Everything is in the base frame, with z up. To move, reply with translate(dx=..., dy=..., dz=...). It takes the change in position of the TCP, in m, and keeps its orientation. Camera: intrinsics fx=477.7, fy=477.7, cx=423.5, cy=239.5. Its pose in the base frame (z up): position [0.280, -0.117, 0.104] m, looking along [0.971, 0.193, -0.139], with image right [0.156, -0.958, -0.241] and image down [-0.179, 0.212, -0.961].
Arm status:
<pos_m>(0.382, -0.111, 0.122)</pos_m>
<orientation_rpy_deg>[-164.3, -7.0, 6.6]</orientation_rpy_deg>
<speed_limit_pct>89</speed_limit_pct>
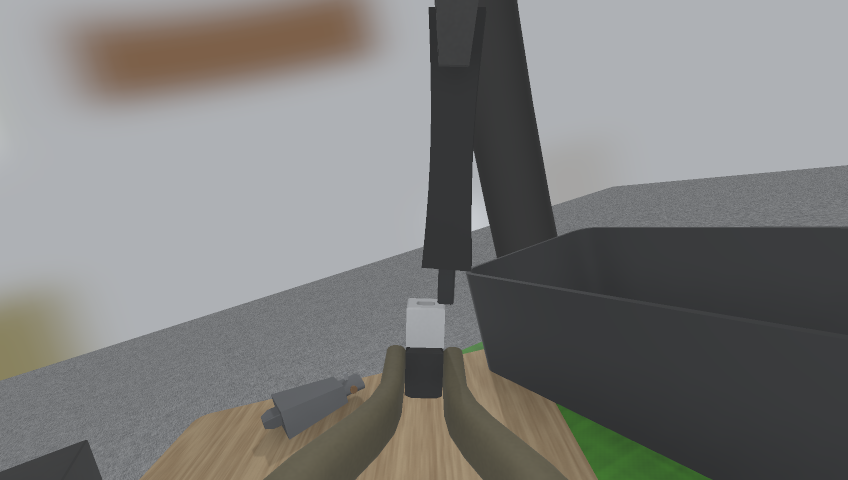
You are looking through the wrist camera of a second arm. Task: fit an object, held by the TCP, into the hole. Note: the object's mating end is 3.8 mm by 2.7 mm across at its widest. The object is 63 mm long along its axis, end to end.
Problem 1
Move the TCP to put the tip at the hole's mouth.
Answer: translate(dx=0.005, dy=0.006, dz=-0.001)
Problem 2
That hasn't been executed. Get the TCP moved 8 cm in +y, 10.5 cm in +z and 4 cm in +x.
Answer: translate(dx=0.040, dy=0.080, dz=0.105)
